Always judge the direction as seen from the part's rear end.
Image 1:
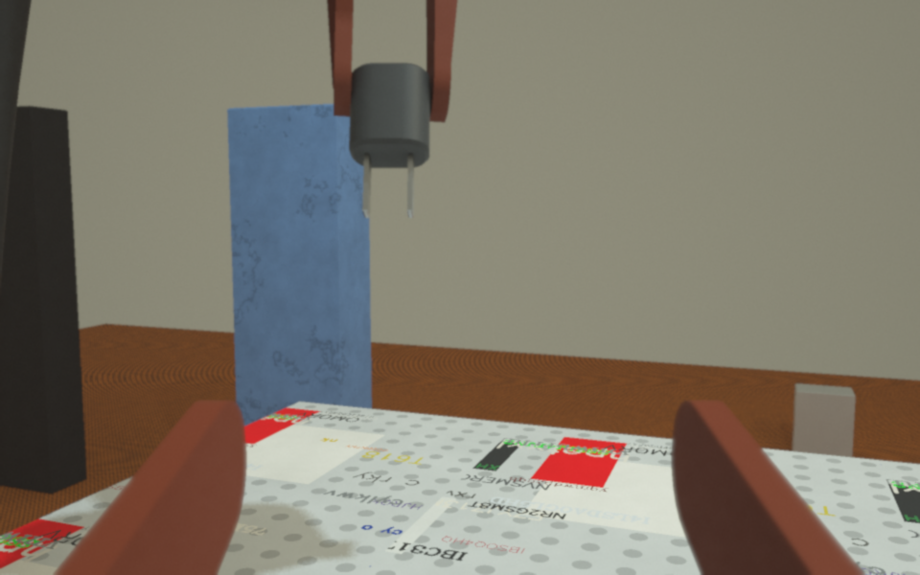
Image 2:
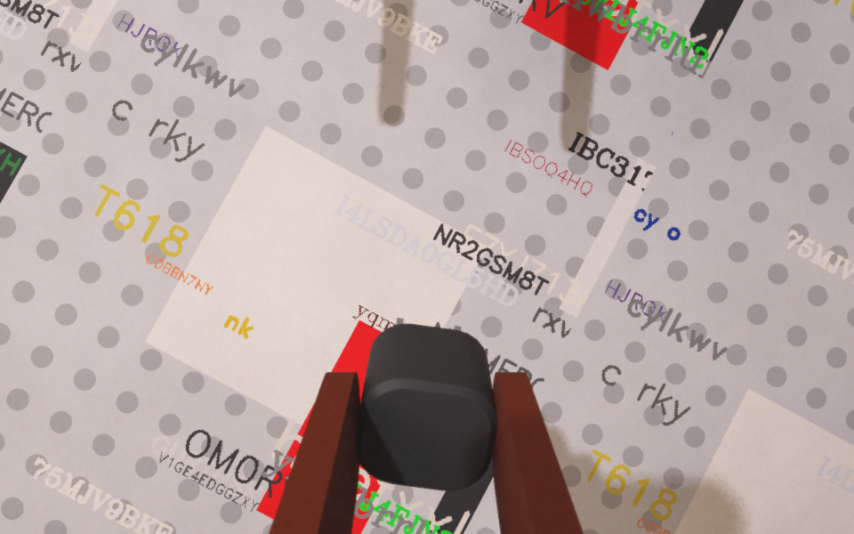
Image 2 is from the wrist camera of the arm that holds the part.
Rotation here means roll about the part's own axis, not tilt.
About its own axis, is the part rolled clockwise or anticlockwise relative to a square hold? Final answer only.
clockwise
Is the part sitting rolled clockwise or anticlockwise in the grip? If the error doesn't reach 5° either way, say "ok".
clockwise
